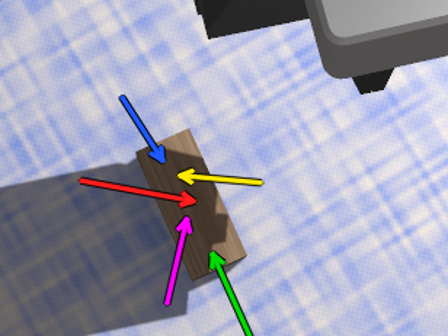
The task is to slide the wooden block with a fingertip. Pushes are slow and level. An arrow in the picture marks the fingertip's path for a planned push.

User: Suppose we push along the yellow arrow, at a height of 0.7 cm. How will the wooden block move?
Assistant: It slides, and turns counterclockwise by about 30° (seen from above).
